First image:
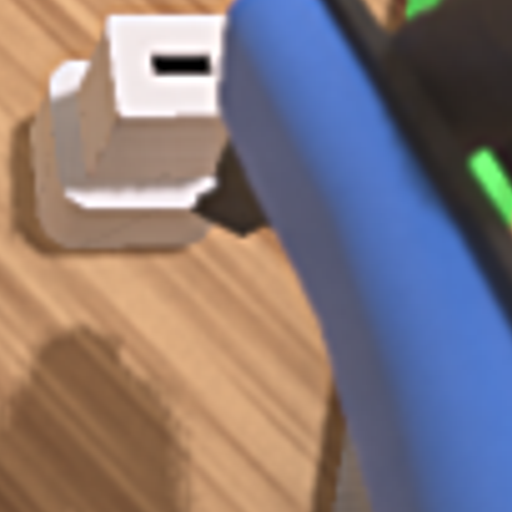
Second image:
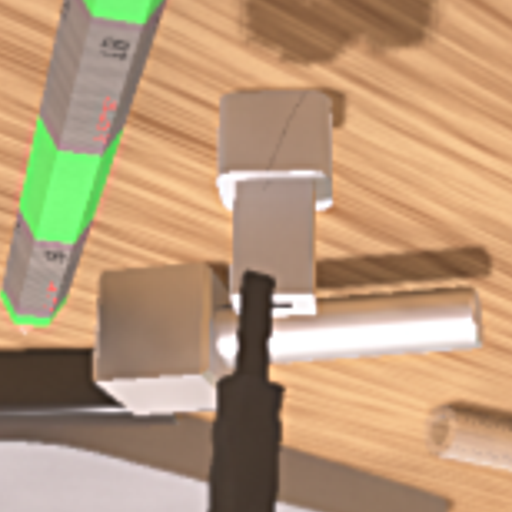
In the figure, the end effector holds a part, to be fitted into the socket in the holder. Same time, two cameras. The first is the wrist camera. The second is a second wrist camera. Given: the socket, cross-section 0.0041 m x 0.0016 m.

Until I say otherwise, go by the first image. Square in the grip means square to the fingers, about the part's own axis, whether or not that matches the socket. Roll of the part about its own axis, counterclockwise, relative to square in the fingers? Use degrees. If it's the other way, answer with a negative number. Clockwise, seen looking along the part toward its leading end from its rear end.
-28
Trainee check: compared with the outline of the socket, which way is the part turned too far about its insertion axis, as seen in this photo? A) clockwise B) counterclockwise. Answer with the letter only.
A
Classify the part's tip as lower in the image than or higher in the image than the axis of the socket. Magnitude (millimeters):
10.3 mm lower
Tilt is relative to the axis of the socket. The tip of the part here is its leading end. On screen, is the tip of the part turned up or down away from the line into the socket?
up
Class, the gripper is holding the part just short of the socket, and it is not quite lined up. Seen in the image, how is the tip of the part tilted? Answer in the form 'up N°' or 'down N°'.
up 7°
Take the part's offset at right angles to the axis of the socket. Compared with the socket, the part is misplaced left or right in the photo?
Right
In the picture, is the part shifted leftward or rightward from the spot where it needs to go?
It's shifted rightward.
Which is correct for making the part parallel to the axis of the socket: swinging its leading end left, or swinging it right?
right
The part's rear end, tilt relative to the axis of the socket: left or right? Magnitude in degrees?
2° right
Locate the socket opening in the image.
(181, 64)
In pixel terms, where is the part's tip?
(217, 218)
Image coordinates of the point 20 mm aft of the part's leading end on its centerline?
(307, 167)
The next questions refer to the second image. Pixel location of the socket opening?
(274, 305)
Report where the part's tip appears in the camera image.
(258, 274)
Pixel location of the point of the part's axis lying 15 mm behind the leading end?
(249, 399)
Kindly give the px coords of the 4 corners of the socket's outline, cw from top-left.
(255, 303), (291, 302), (292, 307), (257, 308)
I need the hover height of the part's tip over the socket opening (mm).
0.3
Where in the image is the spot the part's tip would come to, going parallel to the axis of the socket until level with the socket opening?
(258, 272)
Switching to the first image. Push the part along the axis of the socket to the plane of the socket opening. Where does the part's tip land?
(216, 219)
